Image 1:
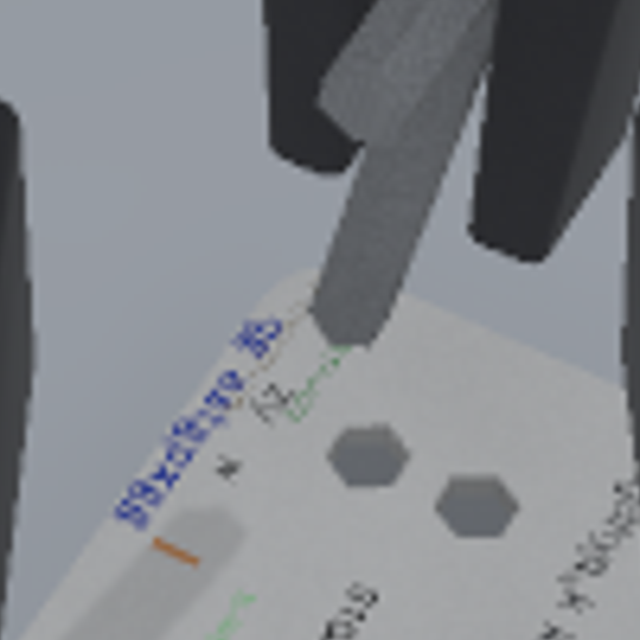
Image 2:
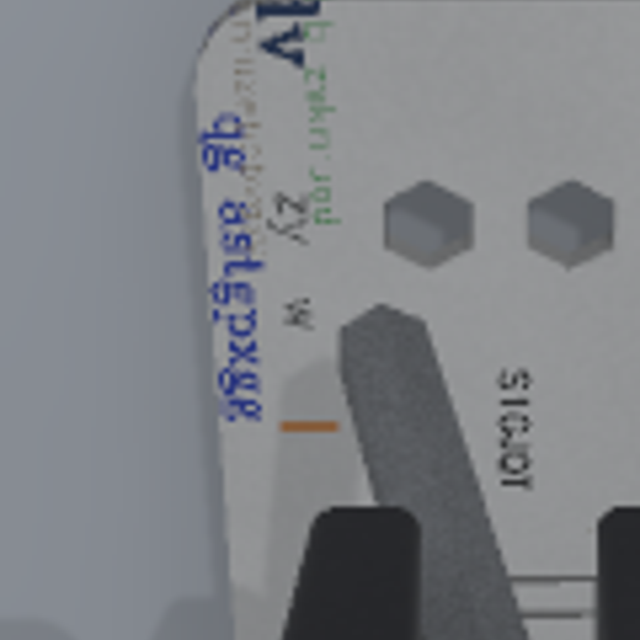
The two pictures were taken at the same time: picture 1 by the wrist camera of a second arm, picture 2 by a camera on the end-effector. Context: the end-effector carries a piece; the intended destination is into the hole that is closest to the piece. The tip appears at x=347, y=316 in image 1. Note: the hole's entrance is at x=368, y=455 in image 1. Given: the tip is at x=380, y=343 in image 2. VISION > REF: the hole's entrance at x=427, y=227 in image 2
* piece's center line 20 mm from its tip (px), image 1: x=400, y=176
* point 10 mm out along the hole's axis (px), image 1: x=374, y=377
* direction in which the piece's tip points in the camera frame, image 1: [-0.19, 0.53, 0.82]
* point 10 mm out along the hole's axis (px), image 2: x=424, y=298
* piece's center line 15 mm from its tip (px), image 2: x=423, y=483
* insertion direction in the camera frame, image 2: [-0.02, -0.54, 0.84]
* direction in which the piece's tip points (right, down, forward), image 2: [-0.21, -0.58, 0.79]
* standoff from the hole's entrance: 15.8 mm
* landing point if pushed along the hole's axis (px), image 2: x=389, y=227
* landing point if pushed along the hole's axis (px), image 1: x=339, y=442
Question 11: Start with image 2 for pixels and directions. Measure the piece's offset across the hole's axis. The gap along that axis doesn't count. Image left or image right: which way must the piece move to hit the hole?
Image right
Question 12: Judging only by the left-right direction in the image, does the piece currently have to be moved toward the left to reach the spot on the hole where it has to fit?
No
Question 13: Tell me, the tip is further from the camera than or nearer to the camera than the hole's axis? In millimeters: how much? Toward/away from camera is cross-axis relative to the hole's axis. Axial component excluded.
further, 0.2 mm
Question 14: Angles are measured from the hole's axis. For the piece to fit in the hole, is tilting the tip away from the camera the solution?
Yes
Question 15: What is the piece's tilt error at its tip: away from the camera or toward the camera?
The tip is off by 3° toward the camera.
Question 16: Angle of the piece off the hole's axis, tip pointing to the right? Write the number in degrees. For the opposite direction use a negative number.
-11
